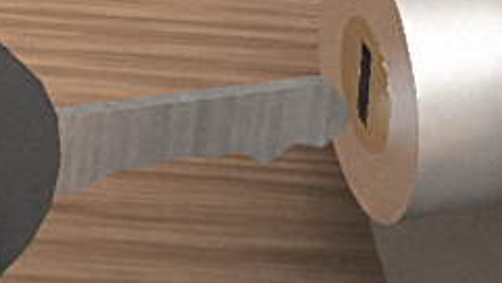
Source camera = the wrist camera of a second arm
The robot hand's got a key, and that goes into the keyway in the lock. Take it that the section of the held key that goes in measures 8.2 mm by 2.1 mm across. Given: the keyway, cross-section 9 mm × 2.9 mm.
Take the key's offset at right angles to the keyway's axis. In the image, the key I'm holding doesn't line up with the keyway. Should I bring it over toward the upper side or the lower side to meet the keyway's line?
upper
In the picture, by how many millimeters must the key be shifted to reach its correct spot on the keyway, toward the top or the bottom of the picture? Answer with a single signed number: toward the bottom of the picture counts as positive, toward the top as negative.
-2.6 mm
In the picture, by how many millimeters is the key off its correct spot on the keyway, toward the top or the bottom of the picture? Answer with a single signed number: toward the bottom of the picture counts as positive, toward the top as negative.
+2.6 mm
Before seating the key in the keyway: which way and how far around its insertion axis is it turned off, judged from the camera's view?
counterclockwise 7°
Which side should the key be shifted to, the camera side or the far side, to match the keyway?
The camera side, 1.9 mm.
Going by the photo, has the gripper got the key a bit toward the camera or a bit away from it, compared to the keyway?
A bit away from the camera, 1.9 mm.
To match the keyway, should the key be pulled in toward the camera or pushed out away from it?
Pulled in
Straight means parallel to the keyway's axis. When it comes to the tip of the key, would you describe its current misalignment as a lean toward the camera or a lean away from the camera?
Away
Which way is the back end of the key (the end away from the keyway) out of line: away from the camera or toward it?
Toward it
